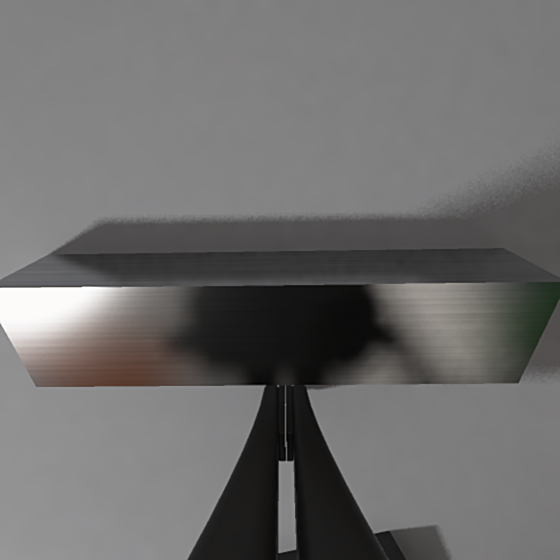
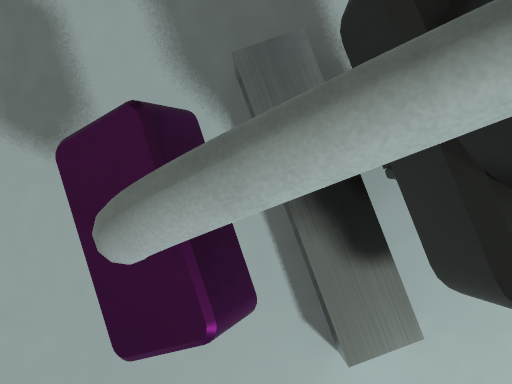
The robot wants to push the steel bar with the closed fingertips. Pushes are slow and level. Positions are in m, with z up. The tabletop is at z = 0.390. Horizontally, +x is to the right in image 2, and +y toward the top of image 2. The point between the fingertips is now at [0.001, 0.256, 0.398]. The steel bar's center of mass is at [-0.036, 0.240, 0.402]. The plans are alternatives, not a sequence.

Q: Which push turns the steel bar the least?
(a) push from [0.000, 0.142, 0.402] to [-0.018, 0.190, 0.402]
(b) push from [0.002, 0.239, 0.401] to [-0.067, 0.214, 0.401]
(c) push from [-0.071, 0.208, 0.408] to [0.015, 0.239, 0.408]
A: (a)

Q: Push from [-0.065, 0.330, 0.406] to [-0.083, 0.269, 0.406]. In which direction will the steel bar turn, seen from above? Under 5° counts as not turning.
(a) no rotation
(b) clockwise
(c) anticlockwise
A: c
